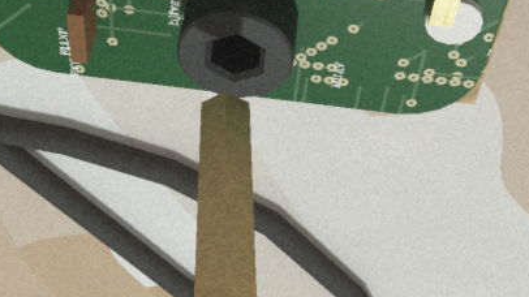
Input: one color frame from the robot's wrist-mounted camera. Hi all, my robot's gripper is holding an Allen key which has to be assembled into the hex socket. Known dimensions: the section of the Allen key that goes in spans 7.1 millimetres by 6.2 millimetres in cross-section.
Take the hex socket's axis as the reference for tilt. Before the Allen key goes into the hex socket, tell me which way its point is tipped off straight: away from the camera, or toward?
Away
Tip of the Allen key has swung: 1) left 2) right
1
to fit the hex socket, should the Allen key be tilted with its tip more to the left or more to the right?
right
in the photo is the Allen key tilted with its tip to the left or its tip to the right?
left
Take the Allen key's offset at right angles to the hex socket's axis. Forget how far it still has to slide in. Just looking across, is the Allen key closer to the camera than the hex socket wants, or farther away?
closer
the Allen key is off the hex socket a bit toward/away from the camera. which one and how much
toward, 2 mm
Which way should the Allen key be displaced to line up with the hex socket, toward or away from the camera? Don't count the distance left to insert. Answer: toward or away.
away
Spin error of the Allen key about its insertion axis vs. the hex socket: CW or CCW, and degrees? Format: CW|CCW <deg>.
CCW 3.6
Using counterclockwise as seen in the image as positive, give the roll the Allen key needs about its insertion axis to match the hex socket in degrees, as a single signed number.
-3.6
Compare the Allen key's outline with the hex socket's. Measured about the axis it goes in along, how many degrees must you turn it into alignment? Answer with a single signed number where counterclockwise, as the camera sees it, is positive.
-3.6 degrees
